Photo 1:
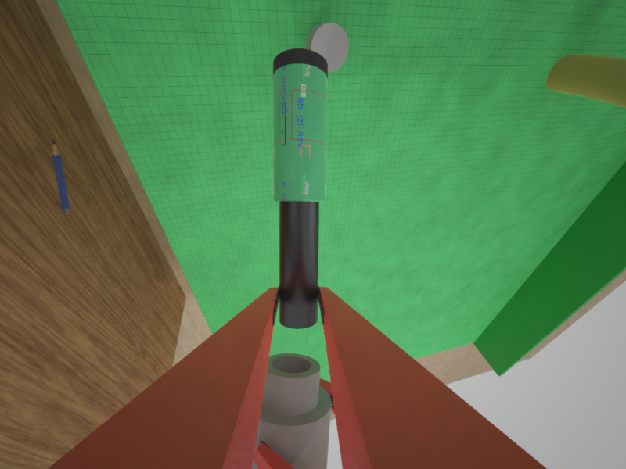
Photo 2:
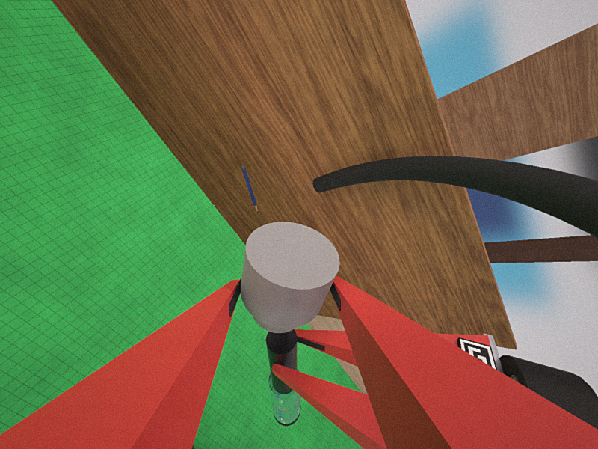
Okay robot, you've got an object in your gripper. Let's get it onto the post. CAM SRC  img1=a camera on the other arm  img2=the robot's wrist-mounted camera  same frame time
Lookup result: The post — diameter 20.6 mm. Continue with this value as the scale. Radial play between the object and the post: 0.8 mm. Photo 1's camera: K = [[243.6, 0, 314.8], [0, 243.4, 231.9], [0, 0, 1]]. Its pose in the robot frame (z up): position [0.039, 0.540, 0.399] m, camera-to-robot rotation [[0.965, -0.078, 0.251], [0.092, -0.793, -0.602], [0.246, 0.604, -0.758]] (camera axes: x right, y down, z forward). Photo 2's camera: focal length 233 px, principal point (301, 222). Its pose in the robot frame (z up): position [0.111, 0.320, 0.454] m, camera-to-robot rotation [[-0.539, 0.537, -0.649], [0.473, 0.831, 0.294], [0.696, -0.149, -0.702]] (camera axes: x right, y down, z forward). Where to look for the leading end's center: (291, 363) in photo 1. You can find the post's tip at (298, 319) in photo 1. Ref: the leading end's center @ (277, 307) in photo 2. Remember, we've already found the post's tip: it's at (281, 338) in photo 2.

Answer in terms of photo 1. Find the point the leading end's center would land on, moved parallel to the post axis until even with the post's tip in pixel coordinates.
(292, 317)
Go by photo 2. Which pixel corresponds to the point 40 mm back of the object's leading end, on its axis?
(290, 261)
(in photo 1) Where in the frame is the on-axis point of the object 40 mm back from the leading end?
(284, 441)
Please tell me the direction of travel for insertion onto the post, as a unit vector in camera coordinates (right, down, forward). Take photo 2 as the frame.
[-0.01, 0.82, 0.58]
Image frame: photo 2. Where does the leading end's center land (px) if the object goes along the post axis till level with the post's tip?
(279, 331)
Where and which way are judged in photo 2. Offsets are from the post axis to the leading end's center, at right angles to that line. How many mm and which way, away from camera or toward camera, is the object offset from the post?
4.6 mm away from the camera.
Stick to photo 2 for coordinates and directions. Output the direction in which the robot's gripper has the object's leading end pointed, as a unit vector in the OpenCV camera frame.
[-0.22, 0.80, 0.56]
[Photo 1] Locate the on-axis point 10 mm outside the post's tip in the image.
(298, 337)
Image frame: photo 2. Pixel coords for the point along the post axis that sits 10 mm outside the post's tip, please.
(280, 329)
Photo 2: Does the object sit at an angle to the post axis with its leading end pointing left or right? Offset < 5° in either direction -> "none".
left
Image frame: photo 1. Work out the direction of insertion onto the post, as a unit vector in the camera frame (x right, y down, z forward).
[0.01, -1.00, -0.09]
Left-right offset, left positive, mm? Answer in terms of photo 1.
3.6 mm
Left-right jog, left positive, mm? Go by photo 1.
-3.6 mm
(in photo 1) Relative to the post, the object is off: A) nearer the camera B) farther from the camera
B
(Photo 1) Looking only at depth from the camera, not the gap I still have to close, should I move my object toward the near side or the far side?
Toward the near side.
